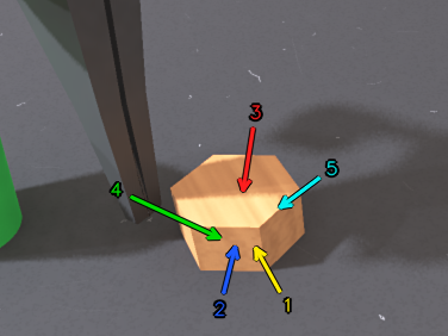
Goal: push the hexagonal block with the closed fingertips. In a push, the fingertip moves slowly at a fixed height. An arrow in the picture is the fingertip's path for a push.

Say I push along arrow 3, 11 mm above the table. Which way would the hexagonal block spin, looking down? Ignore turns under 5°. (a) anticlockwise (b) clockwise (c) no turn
c

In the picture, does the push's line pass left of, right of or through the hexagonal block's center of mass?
Through it

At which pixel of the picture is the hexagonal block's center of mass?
[238, 211]

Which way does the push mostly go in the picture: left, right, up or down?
down

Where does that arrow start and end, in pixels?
From [253, 128] to [243, 189]
